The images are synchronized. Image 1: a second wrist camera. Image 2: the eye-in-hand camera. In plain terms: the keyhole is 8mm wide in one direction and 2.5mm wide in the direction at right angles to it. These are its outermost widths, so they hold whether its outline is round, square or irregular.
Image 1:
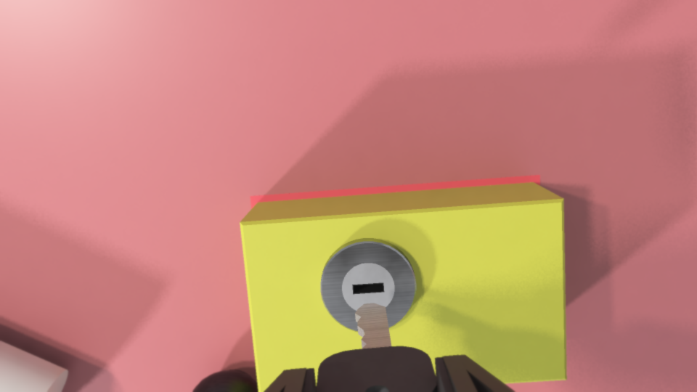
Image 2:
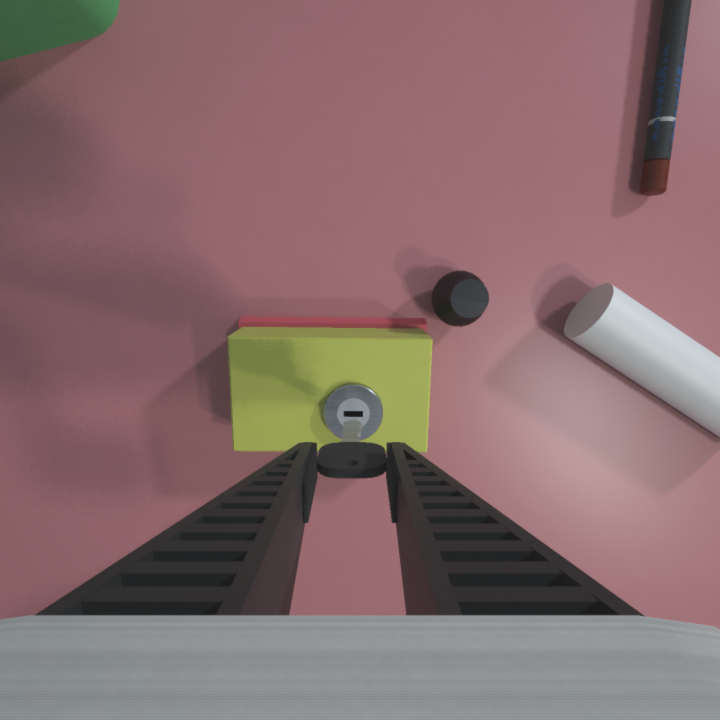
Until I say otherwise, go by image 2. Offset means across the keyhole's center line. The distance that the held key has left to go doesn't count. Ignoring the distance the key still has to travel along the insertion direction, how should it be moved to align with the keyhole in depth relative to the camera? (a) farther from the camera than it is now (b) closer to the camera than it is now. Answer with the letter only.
a

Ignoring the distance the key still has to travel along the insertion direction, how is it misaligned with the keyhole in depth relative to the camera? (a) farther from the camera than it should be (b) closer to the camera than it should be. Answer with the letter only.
b

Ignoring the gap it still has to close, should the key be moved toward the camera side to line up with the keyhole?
No
